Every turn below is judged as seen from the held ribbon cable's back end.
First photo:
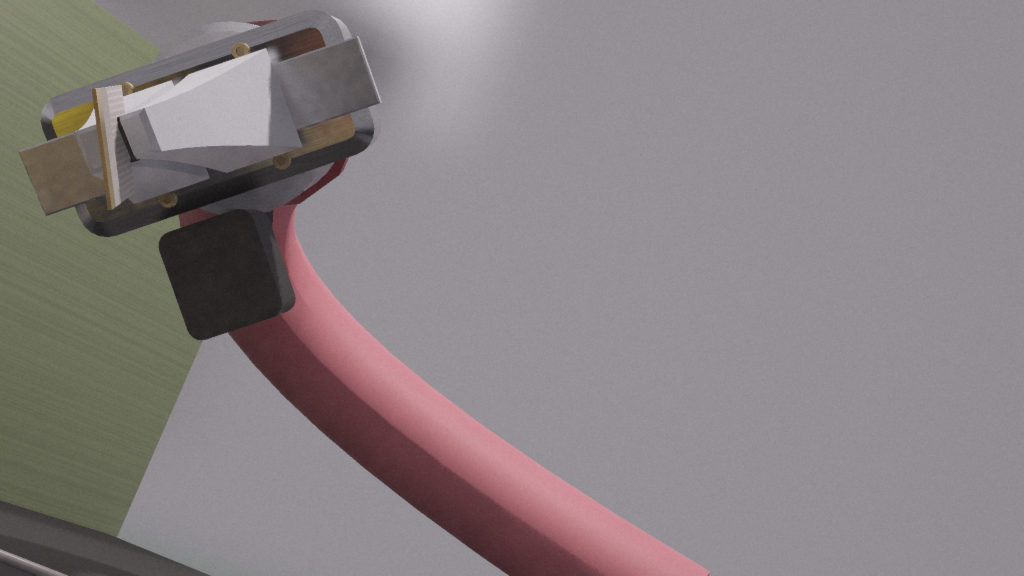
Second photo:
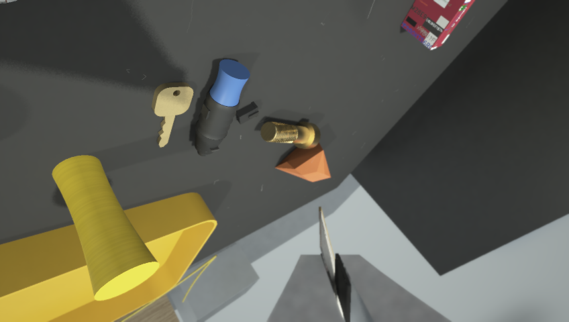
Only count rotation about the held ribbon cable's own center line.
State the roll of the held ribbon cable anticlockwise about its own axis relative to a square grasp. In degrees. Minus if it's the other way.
16

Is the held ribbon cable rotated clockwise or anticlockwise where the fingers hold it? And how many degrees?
16 degrees anticlockwise
